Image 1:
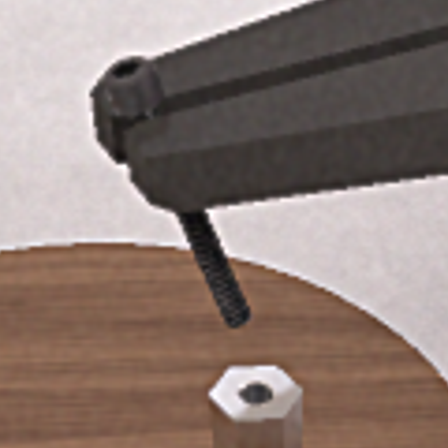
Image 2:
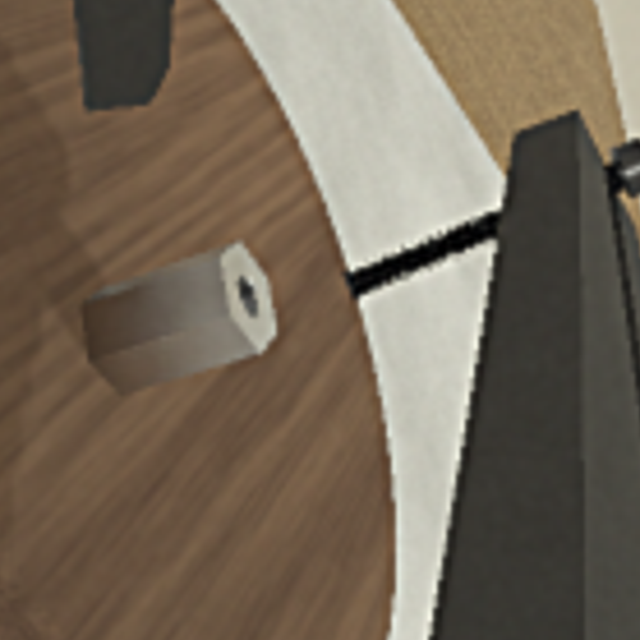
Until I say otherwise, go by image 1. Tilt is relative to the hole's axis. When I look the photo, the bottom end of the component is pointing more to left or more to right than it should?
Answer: right
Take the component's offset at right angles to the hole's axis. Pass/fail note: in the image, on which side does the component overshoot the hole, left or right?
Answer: Left
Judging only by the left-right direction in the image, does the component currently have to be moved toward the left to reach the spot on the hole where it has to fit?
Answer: No
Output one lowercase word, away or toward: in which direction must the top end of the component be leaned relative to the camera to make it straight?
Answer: away
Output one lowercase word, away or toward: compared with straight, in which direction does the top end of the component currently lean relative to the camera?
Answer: toward
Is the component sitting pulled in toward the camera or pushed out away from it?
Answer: Pushed out away from the camera, 2 mm.
